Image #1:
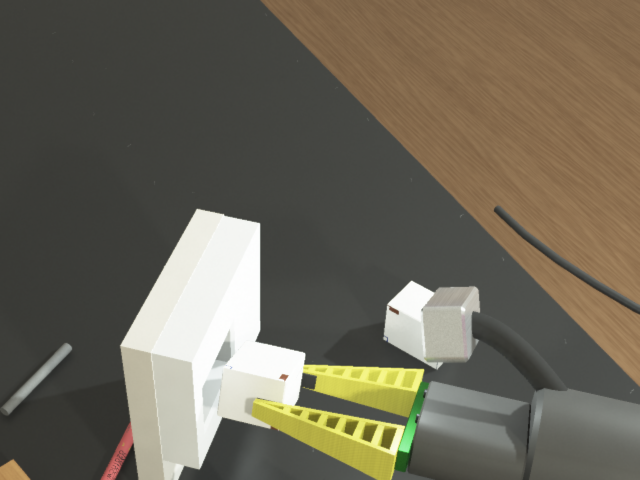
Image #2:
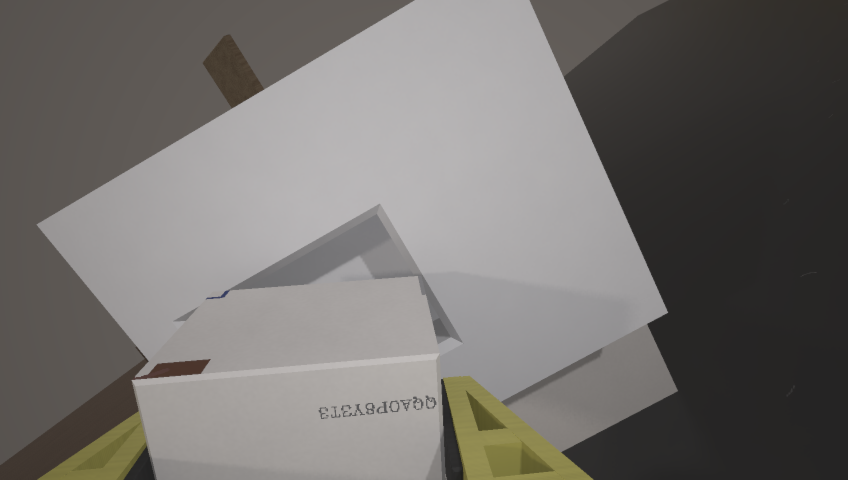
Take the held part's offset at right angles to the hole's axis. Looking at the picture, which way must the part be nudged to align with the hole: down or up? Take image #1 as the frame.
Down

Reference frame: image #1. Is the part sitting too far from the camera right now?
Yes
